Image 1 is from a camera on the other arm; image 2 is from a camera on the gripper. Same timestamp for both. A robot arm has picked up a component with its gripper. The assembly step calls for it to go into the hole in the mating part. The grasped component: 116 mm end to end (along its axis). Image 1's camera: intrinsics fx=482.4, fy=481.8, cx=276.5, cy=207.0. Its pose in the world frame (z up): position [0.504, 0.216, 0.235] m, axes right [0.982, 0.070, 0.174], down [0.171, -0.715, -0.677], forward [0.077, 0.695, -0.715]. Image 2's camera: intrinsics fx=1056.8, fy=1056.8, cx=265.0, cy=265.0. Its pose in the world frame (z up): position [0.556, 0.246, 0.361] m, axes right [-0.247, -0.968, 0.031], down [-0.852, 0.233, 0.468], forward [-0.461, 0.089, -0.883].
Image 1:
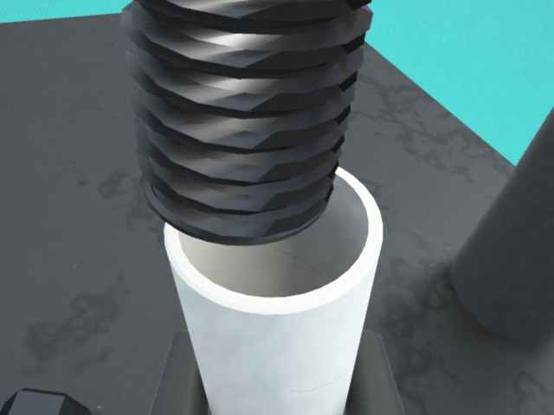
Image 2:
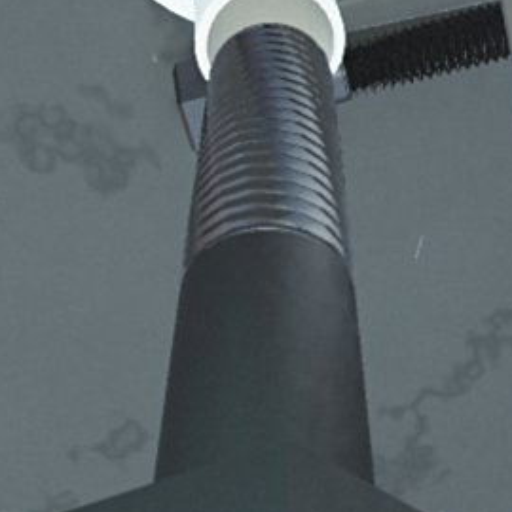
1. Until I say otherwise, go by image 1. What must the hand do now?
Tilt the component's tail end 6° to the left and 3° nearer to the camera, pivoting on its tip. Move the component 3 mm to the right and 2 mm nearer to the camera. Then guide it straight in.
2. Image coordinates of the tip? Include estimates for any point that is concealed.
(238, 181)
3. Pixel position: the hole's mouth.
(273, 217)
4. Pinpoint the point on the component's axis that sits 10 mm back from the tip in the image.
(243, 96)
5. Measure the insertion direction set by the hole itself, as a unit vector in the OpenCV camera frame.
[0.01, 0.70, 0.72]
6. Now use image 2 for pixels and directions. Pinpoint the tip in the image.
(270, 80)
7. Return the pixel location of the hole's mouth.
(270, 46)
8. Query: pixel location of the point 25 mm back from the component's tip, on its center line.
(269, 153)
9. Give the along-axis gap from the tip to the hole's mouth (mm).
4
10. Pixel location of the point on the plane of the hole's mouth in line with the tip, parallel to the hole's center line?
(268, 68)
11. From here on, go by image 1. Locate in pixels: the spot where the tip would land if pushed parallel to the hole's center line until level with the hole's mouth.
(241, 208)
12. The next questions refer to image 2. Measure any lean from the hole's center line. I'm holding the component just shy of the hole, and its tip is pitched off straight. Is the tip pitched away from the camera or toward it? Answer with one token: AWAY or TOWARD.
AWAY
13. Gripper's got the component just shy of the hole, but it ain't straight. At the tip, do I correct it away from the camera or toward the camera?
Toward
